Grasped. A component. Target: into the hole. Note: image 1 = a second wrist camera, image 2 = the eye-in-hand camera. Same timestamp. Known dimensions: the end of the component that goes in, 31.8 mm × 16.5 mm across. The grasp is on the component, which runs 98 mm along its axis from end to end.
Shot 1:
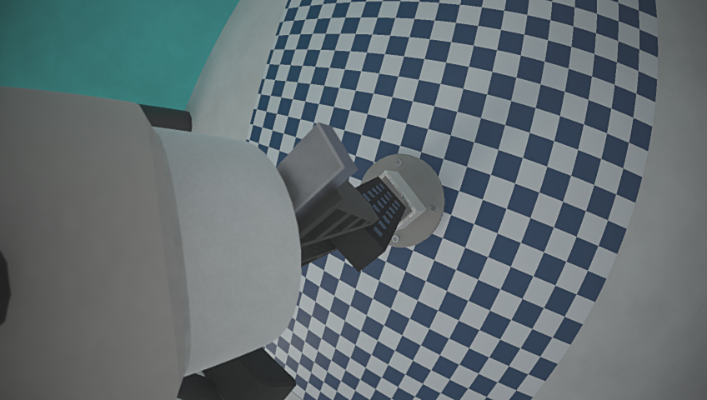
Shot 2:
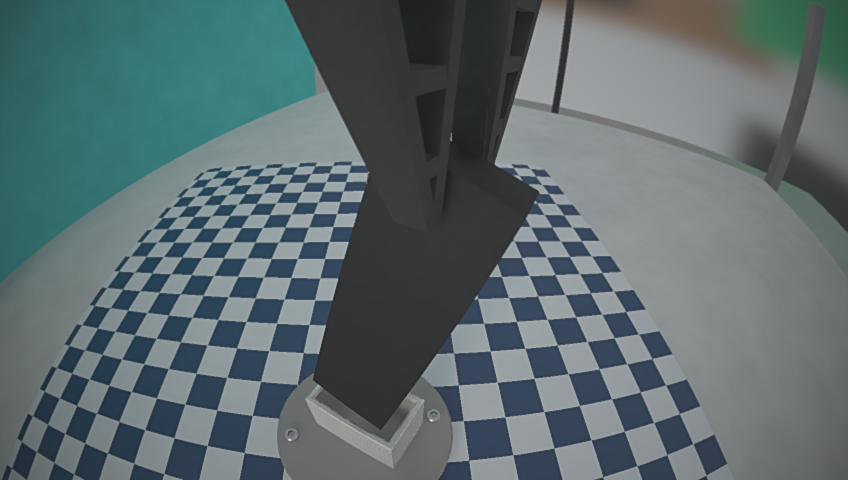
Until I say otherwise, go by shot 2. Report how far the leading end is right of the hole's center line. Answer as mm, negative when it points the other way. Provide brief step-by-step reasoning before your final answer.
Leading end at (357, 391), hole at (363, 400)
Gap along the axis ≈ 5.6 mm
Pushed straight in, it lands at (359, 398)
Its miss has a component of 4.0 px left
Scale that way ≈ 2.49 px/mm
Offset = 4.0 / 2.49 = 1.6 mm
Final answer: -1.6

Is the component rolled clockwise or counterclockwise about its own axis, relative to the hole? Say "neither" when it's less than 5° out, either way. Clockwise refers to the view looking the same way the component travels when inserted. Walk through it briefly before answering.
Across its leading end, its midline runs from (325, 367) to (391, 415)
Matched to the hole, that would run from (325, 367) to (391, 415)
So it's rolled about 0°
Final answer: neither

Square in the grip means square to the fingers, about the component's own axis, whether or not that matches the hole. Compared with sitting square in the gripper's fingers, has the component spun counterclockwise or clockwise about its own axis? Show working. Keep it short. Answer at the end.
Across its leading end, its midline runs from (325, 367) to (391, 415)
Square in the fingers, that would run from (327, 365) to (390, 416)
So it's rolled about 4° counterclockwise
Final answer: counterclockwise

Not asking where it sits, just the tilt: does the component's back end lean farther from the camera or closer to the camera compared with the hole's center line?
closer

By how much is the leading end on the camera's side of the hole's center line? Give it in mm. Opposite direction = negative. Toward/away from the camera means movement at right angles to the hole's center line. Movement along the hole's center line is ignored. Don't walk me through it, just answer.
-1.5

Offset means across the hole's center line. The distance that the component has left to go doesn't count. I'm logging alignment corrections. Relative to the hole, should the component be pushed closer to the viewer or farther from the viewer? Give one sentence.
It should be pushed closer to the viewer.

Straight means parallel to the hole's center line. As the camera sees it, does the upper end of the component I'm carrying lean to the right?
Yes

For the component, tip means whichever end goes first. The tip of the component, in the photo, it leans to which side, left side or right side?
left
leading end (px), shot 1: (384, 198)
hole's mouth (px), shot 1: (389, 200)
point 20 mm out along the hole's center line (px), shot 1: (377, 201)
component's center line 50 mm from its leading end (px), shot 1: (370, 212)
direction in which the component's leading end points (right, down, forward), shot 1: [0.27, -0.17, 0.95]
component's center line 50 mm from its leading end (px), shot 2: (395, 313)
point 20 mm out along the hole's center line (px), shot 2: (358, 374)
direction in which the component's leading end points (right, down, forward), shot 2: [-0.35, 0.75, 0.56]
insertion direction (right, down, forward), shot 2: [-0.04, 0.81, 0.58]
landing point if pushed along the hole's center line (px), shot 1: (387, 198)
